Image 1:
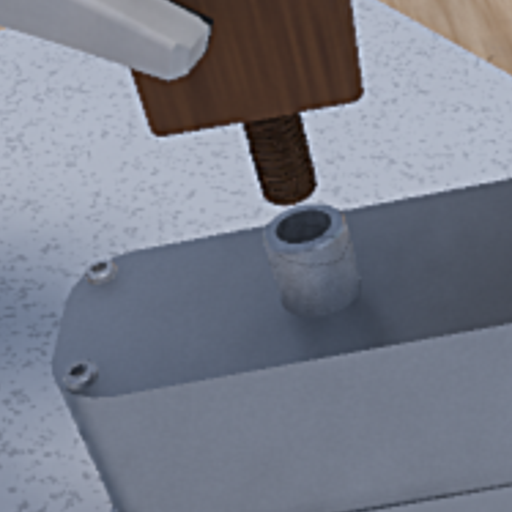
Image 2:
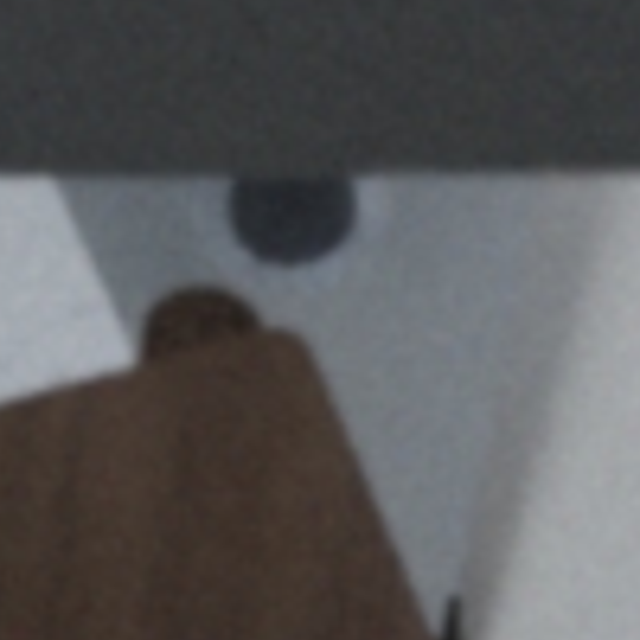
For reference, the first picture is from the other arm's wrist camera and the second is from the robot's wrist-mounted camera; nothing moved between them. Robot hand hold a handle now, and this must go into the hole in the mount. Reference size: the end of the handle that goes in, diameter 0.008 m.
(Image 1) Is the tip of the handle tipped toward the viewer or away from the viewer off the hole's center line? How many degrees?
away, 8.5°
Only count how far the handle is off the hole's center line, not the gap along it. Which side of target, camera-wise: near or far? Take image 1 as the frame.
Near.
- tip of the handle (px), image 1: [290, 188]
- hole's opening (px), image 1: [303, 226]
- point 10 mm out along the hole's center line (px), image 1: [288, 169]
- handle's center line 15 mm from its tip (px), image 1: [267, 102]
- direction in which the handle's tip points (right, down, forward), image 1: [0.16, 0.69, 0.71]
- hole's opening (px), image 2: [292, 207]
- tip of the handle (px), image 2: [205, 334]
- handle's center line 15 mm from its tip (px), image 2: [177, 484]
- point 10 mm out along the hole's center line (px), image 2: [299, 287]
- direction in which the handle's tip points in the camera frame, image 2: [0.12, -0.74, 0.67]
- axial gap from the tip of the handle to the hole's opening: 10.8 mm
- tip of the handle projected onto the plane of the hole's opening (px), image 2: [201, 247]
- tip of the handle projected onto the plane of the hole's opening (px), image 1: [307, 250]
